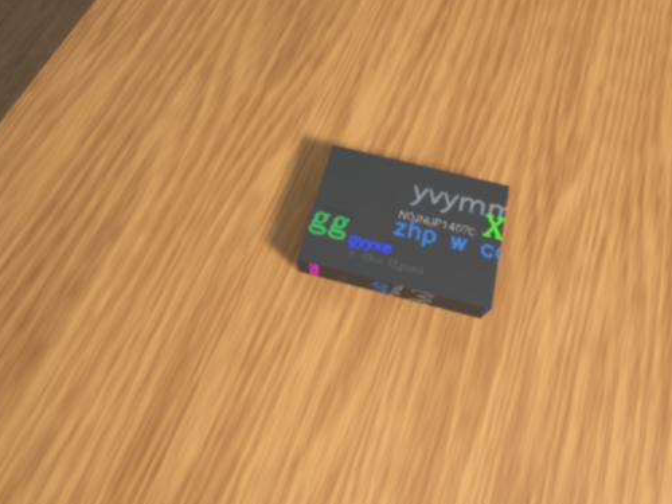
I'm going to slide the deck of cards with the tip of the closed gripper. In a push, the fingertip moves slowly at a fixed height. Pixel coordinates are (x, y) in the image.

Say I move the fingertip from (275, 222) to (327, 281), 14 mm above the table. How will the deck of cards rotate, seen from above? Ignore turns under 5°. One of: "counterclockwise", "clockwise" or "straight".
counterclockwise
